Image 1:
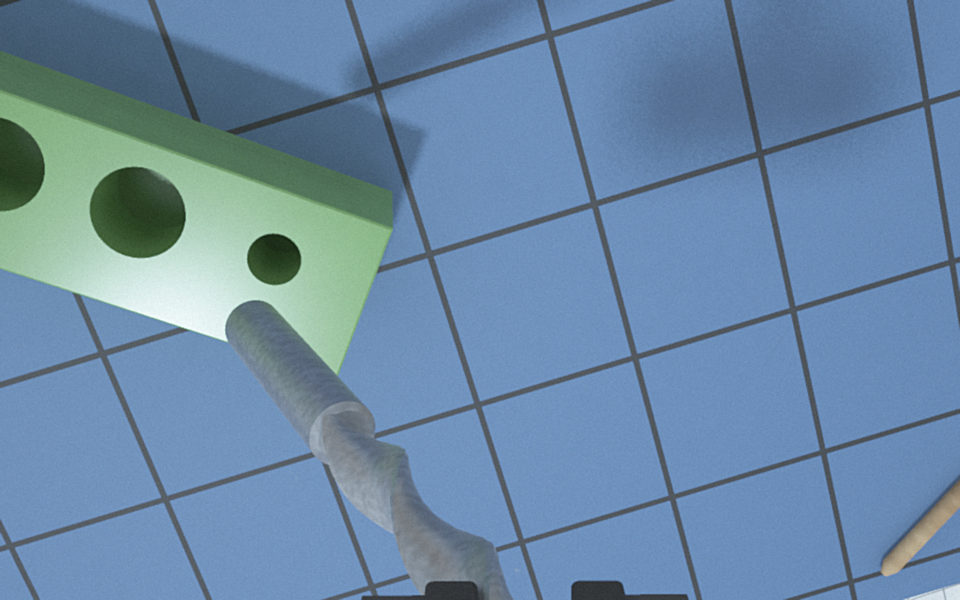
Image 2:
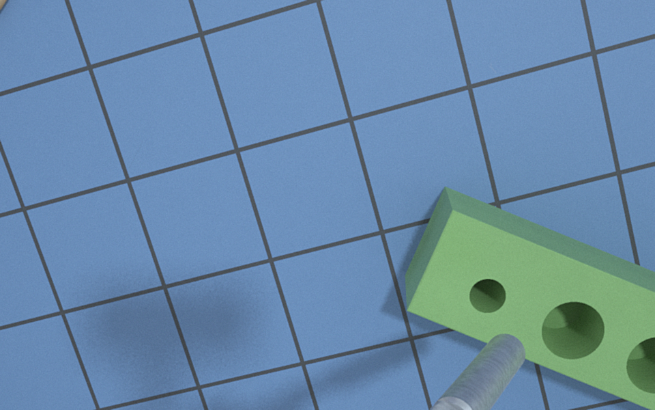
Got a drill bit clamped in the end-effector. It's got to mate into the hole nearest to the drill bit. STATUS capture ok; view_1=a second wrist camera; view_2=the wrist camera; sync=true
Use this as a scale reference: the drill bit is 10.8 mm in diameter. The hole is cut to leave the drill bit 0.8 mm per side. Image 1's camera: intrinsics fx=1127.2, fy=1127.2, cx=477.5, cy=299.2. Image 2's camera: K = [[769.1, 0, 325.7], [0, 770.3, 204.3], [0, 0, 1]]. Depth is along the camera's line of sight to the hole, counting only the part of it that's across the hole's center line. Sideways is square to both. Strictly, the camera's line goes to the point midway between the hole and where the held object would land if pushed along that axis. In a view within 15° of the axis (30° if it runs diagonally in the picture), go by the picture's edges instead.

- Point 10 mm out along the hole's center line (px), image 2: (491, 306)
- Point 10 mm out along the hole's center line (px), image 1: (269, 272)
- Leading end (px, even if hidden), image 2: (507, 350)
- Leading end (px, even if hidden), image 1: (251, 324)
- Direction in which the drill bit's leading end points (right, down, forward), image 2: [0.46, -0.15, 0.88]
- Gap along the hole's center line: 45.3 mm
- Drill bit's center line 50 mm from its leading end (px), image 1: (344, 435)
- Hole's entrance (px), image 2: (487, 296)
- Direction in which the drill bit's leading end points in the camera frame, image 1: [-0.45, -0.32, 0.83]

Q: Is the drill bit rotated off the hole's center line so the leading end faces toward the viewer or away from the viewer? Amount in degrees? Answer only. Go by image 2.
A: Away, 11 degrees

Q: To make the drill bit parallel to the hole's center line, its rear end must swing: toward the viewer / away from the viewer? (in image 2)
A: Away
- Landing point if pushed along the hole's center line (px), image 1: (273, 259)
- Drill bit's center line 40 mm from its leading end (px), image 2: (465, 404)
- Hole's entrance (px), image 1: (274, 259)

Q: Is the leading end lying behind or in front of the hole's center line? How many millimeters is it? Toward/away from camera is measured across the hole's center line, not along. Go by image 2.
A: Behind, 0.1 mm

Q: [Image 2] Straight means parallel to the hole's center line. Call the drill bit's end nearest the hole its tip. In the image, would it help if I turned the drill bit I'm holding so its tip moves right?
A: No

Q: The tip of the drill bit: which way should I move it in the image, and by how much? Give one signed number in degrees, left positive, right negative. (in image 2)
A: 20°
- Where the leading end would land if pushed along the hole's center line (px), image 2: (487, 296)
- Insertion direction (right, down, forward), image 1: [-0.08, -0.31, 0.95]
